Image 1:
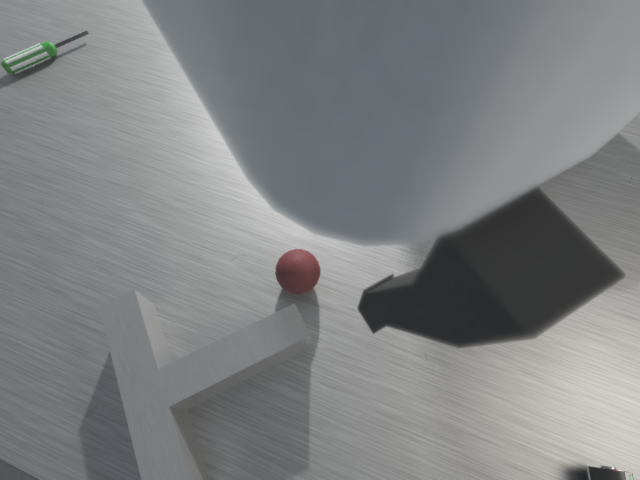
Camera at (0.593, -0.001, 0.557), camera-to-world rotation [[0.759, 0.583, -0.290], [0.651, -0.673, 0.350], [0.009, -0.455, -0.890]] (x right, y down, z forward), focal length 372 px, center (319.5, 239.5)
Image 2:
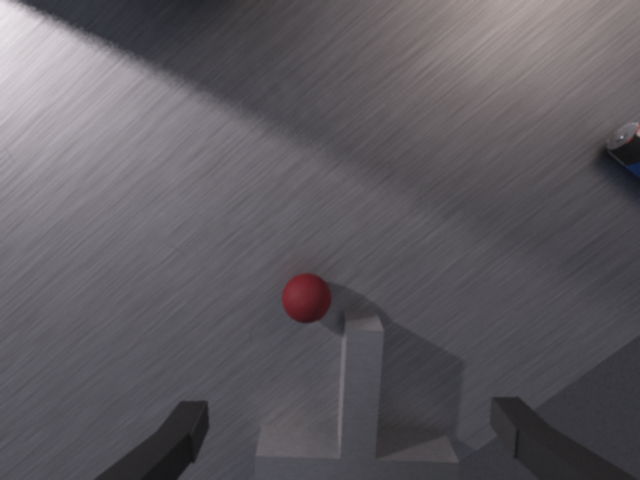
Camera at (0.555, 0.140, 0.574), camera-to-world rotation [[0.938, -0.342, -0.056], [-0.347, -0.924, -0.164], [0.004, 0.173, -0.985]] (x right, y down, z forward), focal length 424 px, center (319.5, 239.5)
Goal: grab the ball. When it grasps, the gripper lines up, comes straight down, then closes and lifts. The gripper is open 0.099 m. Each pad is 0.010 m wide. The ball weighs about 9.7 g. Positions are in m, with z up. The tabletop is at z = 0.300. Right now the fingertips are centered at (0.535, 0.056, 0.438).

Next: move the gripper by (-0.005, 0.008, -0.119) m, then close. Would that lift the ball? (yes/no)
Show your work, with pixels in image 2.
Open fingertips: (244, 295) and (402, 293)
Their height above the table: 0.018 m
Way in: clear.
The fingers overlap it by 0.013 m from their tips.
Width at the pads: 0.030 m
Once gripped, the pads press on it about 10° from head-on.
Weight: about 9.7 g
Center of mass: (306, 298), 0.003 m horizontally from the middle of where it's gripped
The pads can hold that.
Answer: yes

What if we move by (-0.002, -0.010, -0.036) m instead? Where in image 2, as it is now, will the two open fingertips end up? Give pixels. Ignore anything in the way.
(233, 388) and (458, 385)

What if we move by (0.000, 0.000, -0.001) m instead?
(208, 412) and (488, 409)

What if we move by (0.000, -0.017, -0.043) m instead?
(246, 391) and (463, 388)

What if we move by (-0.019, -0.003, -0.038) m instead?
(193, 383) and (416, 380)

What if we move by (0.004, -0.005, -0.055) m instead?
(250, 354) and (456, 352)

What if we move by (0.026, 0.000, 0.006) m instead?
(276, 399) and (573, 396)
